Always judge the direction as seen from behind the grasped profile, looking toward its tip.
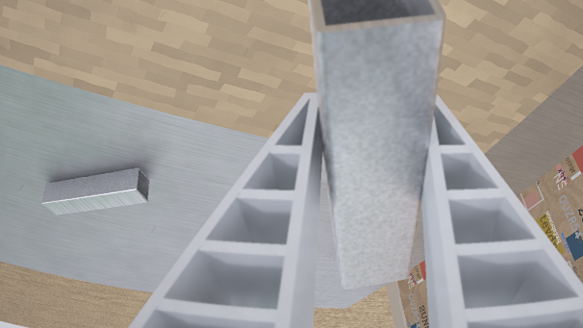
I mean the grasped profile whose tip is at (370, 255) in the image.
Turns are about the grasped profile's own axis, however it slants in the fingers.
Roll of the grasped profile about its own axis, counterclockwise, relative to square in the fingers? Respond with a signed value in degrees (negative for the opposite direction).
+11
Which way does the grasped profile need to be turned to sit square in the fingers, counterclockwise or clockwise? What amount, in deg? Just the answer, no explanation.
Clockwise, 11°
